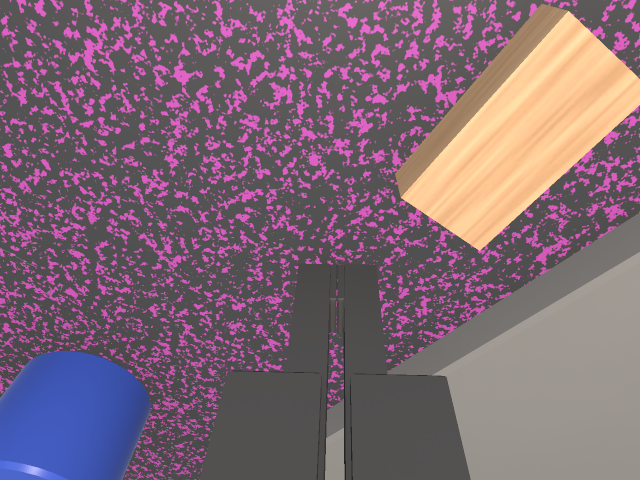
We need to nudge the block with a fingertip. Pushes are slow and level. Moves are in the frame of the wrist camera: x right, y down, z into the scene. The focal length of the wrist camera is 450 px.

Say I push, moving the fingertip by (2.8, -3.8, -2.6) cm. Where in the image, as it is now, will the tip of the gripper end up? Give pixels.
(458, 133)

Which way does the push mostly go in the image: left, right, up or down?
up

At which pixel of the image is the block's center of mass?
(508, 138)

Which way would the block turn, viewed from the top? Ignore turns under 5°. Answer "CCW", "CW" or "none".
CW
